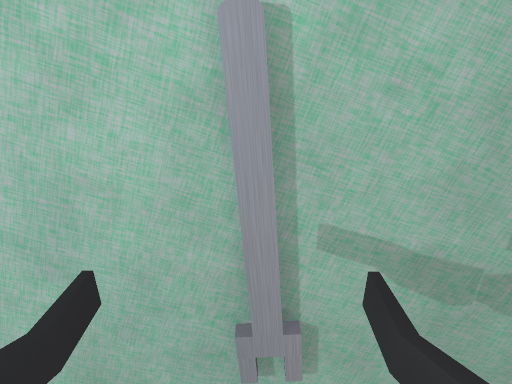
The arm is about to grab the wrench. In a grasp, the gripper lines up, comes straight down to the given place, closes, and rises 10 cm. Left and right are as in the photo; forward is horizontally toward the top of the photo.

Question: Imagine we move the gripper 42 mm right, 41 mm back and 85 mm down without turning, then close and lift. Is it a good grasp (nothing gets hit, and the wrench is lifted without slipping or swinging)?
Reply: Yes

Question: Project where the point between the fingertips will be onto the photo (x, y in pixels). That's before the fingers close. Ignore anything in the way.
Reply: [305, 251]

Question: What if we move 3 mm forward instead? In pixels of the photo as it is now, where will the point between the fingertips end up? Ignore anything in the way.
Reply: [230, 282]

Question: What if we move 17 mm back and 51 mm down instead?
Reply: [238, 249]
